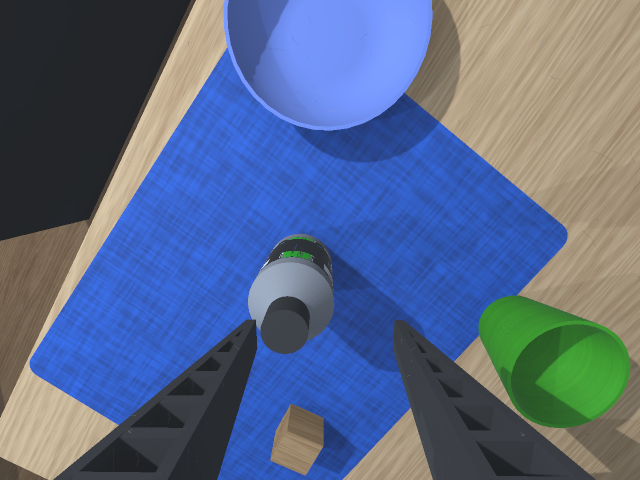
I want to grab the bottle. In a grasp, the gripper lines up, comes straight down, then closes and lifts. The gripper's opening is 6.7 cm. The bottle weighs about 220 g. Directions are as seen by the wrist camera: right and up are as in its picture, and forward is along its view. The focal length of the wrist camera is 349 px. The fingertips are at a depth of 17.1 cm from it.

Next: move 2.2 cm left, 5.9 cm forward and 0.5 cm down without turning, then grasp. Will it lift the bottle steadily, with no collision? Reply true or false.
true

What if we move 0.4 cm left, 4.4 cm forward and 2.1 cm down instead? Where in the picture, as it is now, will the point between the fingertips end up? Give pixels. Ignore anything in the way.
(317, 349)

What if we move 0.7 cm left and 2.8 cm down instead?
(311, 391)

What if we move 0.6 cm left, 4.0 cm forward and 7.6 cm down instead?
(313, 443)

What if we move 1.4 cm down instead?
(325, 363)

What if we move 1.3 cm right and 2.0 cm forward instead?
(348, 324)

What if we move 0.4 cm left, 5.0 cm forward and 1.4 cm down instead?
(317, 334)

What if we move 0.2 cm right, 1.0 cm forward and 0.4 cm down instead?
(328, 336)

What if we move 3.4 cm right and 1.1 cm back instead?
(400, 340)
